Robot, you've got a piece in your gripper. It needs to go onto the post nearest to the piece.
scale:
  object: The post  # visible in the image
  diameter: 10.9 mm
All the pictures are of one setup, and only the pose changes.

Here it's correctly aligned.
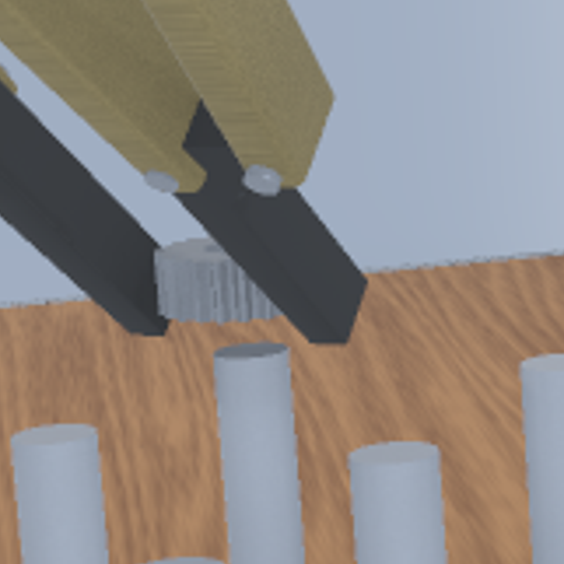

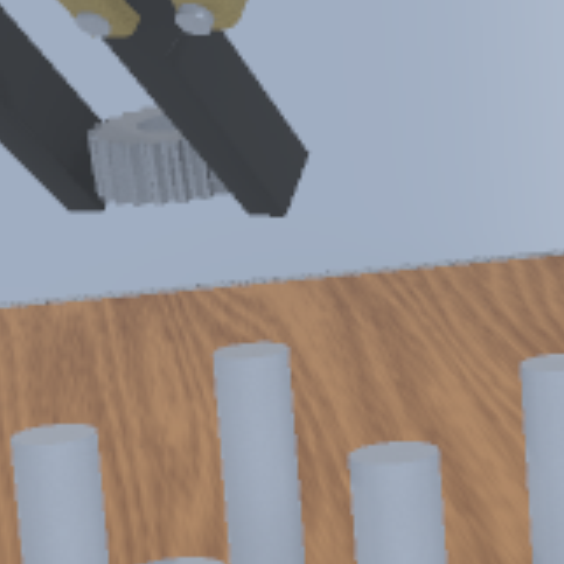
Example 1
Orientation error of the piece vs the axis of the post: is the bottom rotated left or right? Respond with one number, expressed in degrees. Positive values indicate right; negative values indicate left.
4
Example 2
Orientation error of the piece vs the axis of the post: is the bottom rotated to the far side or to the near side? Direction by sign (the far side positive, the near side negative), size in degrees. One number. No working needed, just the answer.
6
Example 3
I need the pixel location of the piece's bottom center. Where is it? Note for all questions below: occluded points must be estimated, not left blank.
(186, 179)
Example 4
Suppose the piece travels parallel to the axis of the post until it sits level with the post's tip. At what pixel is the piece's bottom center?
(201, 358)

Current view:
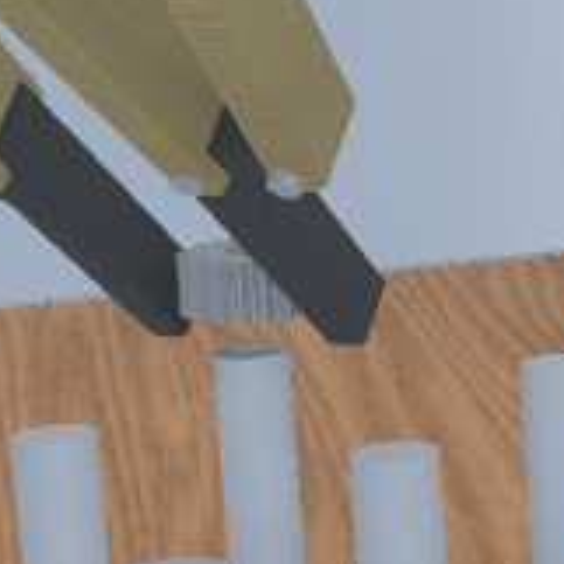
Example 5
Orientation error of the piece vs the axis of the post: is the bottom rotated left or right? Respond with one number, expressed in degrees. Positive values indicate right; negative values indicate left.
0
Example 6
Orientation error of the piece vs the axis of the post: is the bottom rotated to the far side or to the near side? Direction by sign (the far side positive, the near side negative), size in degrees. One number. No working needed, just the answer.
0
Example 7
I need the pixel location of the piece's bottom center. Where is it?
(266, 305)
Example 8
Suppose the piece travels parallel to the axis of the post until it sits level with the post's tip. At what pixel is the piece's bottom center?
(269, 339)

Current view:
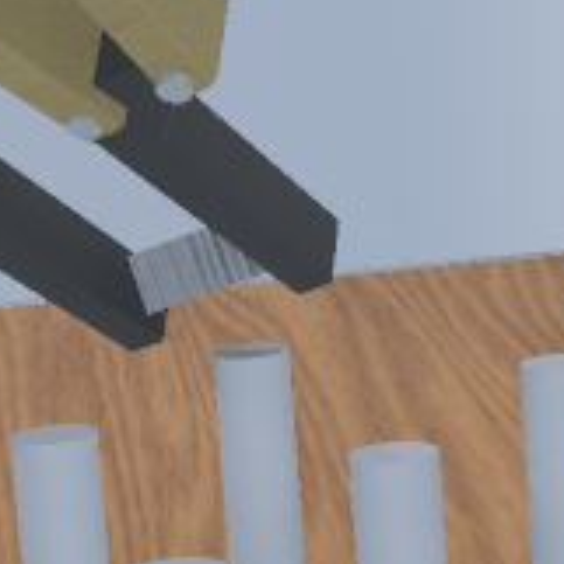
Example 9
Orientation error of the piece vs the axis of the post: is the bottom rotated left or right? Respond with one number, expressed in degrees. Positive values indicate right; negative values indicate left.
15
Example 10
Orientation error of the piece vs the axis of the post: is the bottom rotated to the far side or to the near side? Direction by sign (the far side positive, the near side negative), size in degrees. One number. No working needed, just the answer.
-10
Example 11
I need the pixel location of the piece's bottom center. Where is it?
(231, 284)
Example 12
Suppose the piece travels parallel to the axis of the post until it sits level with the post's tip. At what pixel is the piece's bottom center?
(237, 356)

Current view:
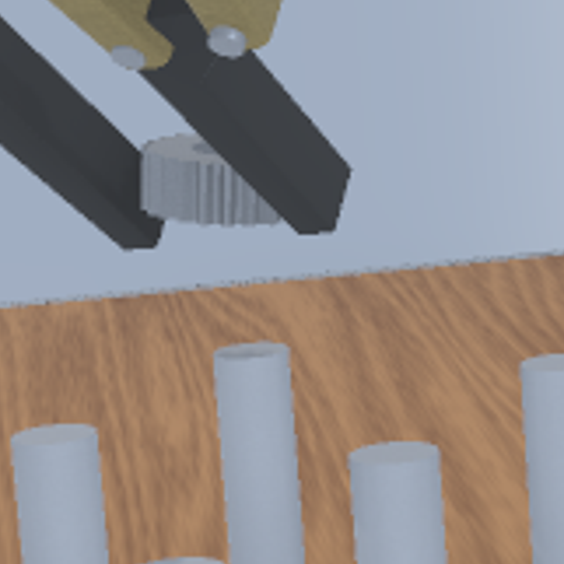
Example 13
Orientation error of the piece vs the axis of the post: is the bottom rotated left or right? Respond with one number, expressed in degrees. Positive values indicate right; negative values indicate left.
-6
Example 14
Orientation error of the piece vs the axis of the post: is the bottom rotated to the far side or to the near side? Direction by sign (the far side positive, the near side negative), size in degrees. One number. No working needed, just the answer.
4
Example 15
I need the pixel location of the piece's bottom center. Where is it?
(229, 207)
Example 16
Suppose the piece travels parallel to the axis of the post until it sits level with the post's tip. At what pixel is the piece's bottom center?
(240, 349)

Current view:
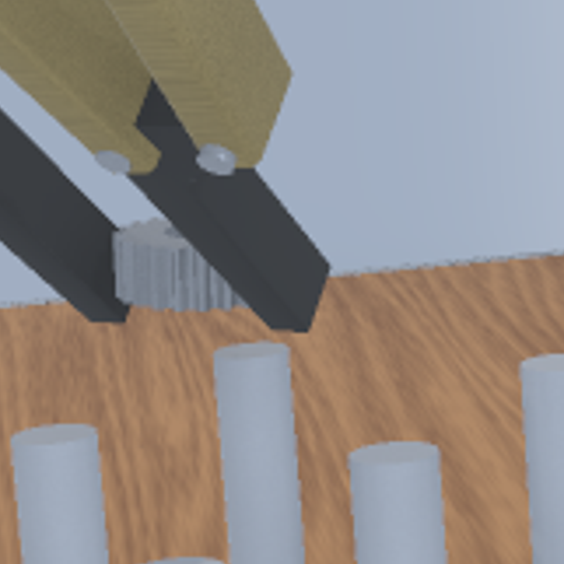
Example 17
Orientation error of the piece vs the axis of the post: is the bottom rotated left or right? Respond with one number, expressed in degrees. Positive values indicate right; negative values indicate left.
-3
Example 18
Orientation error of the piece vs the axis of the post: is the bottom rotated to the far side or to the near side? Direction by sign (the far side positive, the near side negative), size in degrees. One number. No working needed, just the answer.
2
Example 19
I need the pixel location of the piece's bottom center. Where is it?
(206, 291)
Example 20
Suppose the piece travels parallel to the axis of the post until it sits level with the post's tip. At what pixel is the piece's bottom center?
(212, 366)

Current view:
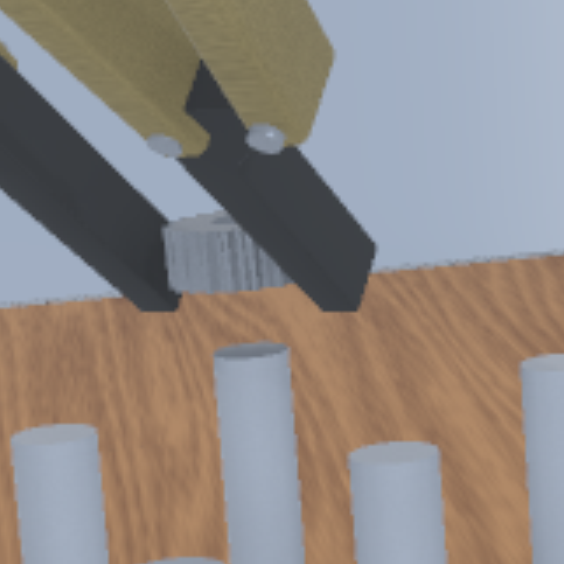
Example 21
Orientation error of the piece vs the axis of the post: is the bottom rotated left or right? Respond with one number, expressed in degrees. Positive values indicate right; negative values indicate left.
2
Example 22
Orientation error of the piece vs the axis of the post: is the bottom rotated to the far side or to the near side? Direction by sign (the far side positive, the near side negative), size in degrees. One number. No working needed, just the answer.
-1
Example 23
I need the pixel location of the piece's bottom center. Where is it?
(257, 276)
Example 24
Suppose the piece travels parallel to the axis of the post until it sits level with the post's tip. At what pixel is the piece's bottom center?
(263, 351)

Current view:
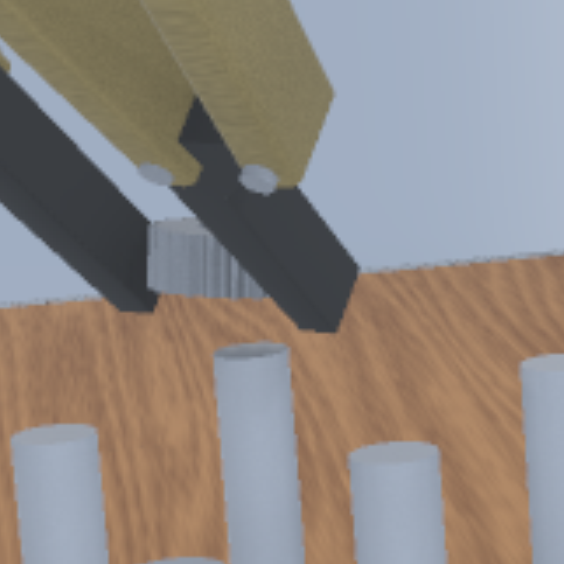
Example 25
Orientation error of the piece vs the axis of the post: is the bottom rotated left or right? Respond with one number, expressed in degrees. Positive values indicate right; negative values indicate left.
-5
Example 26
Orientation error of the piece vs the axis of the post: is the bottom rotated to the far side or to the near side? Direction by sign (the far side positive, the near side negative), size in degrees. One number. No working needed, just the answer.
-2
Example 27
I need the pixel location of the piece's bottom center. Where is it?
(236, 286)
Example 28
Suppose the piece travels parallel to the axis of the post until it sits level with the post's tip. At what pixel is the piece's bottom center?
(242, 356)
